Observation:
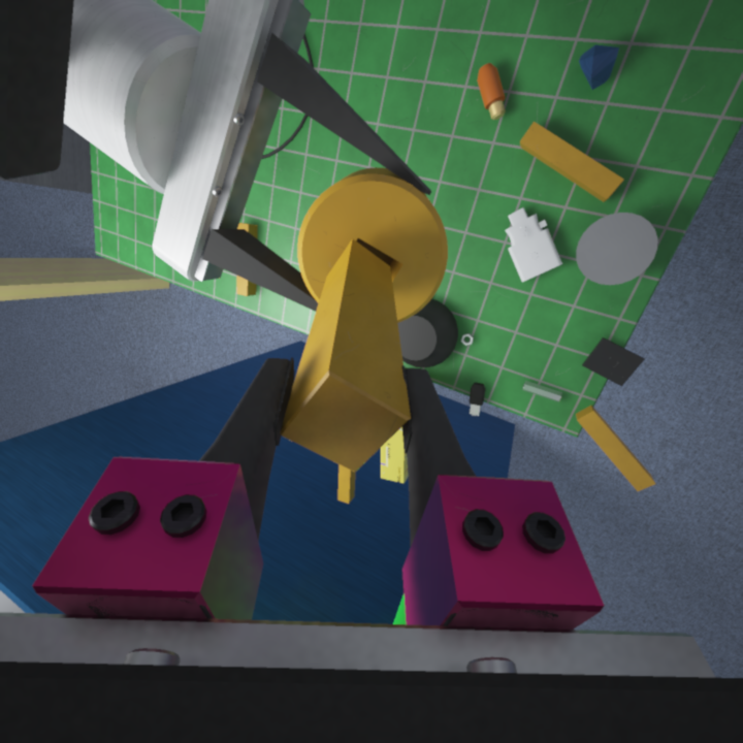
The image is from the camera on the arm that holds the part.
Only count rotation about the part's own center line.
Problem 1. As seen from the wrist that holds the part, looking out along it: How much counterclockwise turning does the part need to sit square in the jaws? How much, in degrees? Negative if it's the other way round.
+31
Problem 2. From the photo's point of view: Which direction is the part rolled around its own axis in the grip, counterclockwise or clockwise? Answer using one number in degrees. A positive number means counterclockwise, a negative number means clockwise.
-31
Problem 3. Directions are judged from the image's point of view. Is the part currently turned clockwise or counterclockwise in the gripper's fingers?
Clockwise
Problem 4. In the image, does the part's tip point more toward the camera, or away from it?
Away
